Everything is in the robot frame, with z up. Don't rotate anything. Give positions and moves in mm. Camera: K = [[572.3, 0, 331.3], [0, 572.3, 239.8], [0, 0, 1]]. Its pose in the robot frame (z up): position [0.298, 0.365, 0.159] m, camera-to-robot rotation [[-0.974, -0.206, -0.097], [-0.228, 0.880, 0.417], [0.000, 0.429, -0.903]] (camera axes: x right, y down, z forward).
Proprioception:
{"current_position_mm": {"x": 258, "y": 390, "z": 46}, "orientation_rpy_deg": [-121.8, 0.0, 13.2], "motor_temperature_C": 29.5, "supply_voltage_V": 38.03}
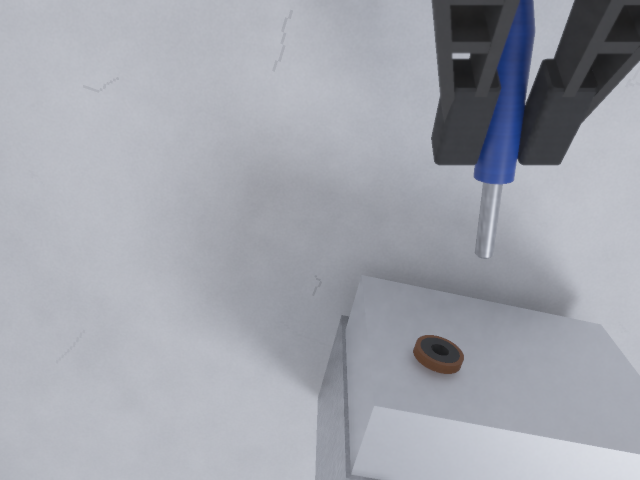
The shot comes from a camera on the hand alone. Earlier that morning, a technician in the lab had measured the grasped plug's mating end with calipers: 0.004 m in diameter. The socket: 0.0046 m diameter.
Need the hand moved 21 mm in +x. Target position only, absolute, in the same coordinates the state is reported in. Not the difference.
{"x": 279, "y": 390, "z": 46}

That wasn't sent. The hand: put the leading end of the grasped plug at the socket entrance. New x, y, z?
{"x": 258, "y": 419, "z": 42}
